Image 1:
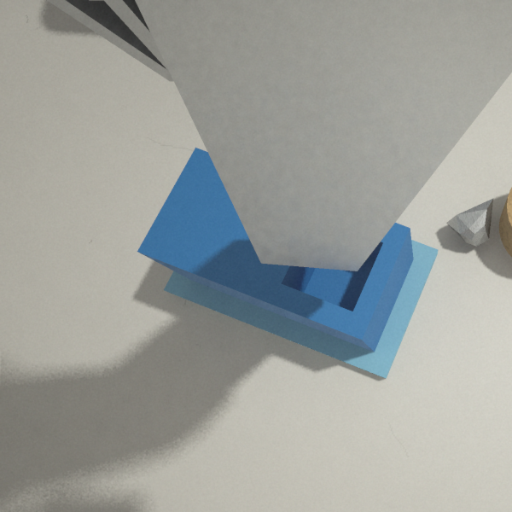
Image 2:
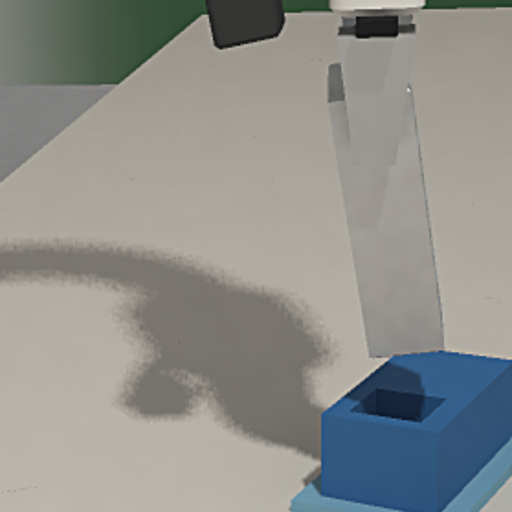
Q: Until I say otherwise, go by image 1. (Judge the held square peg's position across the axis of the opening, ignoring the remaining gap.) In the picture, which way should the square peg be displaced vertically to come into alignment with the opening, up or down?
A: Down
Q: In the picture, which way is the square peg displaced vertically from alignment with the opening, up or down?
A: Up
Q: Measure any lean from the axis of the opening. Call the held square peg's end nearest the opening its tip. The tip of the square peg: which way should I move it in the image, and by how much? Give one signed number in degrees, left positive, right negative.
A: -17°
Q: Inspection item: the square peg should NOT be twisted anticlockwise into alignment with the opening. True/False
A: True
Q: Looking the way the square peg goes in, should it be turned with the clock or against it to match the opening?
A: With it
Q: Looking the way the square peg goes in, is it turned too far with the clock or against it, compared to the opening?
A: Against it
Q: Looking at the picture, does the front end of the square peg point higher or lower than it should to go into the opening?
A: higher
